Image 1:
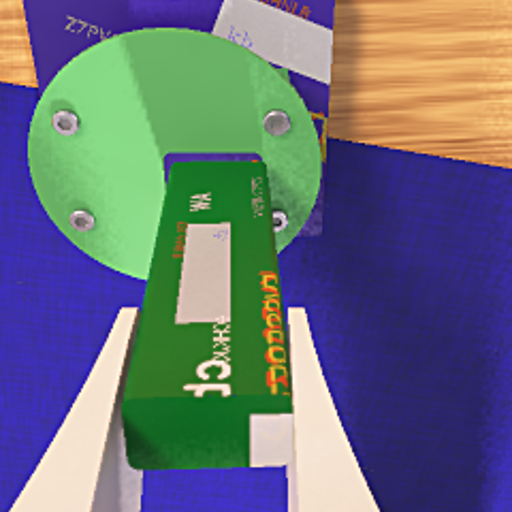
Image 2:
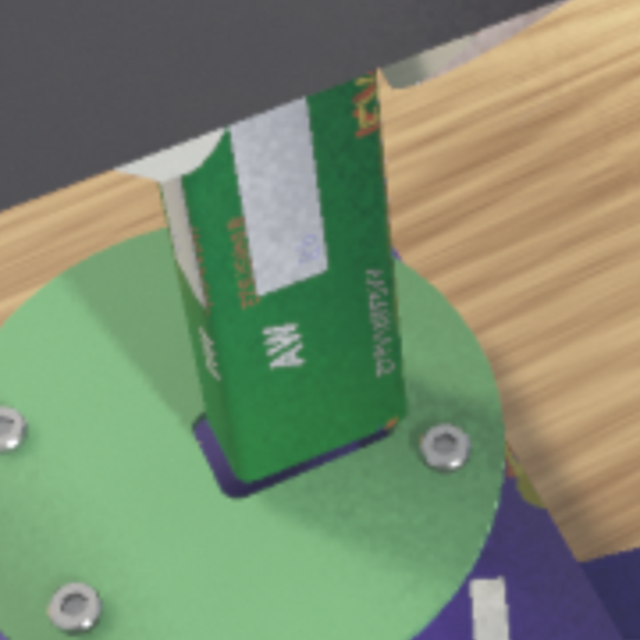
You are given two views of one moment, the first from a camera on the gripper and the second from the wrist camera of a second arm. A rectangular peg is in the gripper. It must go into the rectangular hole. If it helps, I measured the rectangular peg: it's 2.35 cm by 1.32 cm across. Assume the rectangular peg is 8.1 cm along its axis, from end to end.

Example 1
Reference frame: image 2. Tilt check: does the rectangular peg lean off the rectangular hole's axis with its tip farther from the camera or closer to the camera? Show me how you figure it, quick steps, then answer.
If it were straight, the rectangular peg would be seen about 32° from end-on
It's seen about 39° from end-on
Its rear end leans 39 - 32 = 7° farther from the camera, so its tip points closer to the camera
Answer: closer
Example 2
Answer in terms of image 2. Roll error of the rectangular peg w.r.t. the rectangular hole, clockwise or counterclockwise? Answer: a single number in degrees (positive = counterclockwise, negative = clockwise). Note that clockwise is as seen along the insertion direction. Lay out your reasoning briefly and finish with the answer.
Across its tip, its midline runs from (221, 448) to (391, 381)
Matched to the rectangular hole, that would run from (221, 448) to (391, 381)
So it's rolled about 0°
Answer: 0
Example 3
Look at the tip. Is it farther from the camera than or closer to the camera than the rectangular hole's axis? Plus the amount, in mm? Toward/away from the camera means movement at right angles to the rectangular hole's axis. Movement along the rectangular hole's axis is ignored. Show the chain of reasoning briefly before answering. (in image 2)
Image 2: tip at (307, 414), rectangular hole at (295, 424)
Image 1: tip at (219, 185), rectangular hole at (213, 177)
Let g be the gap along the axis, d the offset away from image 2's camera, and s the offset to the right in image 2
s ≈ 1.7 mm
In image 2 it looks 1.0 mm out along the axis: 0.52 g + 0.85 d - 0.01 s = 1.0
In image 1 it looks 2.0 mm out along the axis: 0.52 g - 0.85 d + 0.12 s = 2.0
Solving: g = 2.7 mm, d = -0.5 mm
Answer: 0.5 mm closer
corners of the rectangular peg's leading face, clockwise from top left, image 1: (169, 161), (267, 160), (267, 209), (172, 210)
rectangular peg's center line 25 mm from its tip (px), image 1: (217, 235)
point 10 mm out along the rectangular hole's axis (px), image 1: (210, 199)
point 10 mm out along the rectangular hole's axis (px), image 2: (288, 383)
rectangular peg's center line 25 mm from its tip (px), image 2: (287, 282)
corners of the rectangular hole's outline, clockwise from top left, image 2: (186, 418), (358, 347), (404, 430), (227, 505)
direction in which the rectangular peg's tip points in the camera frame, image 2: [0.04, 0.67, 0.74]
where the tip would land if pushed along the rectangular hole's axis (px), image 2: (309, 425)
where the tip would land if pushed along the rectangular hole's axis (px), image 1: (219, 180)
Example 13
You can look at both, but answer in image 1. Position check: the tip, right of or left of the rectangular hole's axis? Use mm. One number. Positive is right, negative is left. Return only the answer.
1.7
